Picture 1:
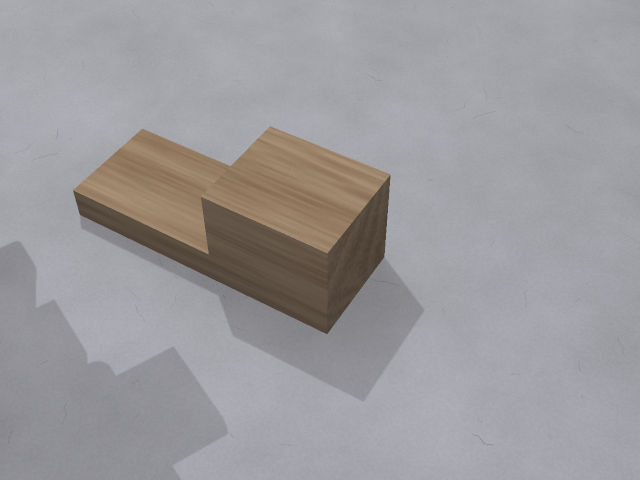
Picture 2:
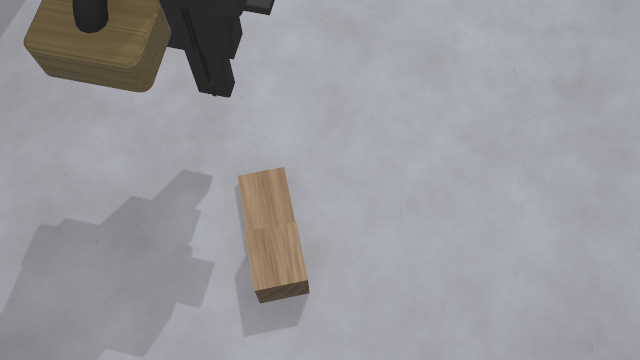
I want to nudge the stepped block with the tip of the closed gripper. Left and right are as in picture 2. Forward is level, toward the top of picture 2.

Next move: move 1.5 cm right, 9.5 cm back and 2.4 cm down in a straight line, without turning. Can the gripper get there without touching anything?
Yes
